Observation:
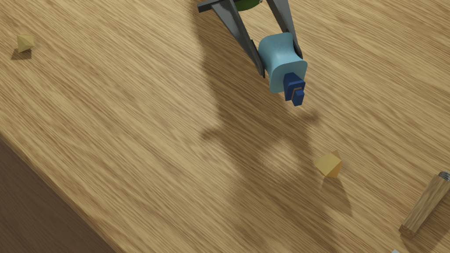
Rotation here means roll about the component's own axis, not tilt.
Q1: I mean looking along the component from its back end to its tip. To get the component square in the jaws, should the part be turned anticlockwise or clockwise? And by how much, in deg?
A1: 9 degrees clockwise
